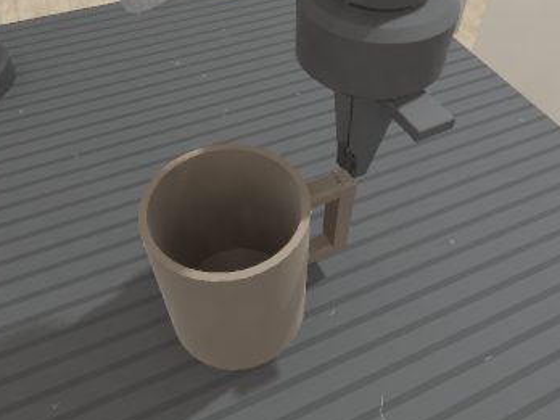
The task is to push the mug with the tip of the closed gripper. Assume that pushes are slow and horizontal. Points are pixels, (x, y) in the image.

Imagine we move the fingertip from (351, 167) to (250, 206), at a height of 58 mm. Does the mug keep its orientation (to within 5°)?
No.
